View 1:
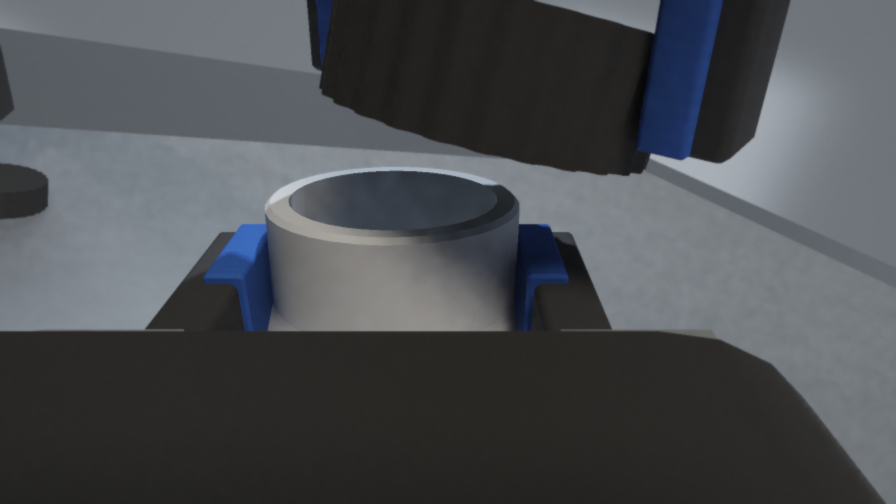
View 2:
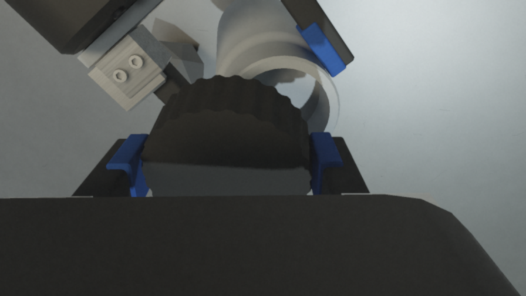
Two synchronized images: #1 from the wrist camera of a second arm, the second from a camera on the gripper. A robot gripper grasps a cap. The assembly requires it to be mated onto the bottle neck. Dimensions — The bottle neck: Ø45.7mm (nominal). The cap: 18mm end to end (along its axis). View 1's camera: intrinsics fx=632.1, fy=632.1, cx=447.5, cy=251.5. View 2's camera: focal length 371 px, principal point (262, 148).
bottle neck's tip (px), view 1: (394, 196)
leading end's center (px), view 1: (483, 123)
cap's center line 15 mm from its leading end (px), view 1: (508, 25)
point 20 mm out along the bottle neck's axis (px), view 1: (392, 83)
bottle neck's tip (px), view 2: (280, 116)
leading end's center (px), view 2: (233, 142)
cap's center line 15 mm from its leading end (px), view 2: (227, 173)
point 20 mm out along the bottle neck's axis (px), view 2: (289, 143)
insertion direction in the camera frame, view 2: [-0.09, -0.53, 0.84]
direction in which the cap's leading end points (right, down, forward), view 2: [0.07, -0.65, 0.76]
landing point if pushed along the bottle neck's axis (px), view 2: (232, 121)
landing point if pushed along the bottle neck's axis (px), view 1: (480, 214)
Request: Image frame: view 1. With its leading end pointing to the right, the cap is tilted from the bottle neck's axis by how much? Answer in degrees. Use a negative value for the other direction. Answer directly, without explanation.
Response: -12
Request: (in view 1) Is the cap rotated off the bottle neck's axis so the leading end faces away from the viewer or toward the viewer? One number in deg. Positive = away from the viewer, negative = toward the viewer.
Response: -1
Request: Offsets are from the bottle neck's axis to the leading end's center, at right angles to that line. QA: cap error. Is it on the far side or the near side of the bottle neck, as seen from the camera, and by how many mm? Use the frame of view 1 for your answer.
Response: Near side, 10.3 mm
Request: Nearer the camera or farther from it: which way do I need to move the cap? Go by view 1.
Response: Farther from it.
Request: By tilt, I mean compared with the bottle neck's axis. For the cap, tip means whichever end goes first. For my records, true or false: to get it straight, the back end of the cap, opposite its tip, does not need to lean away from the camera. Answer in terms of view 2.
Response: True
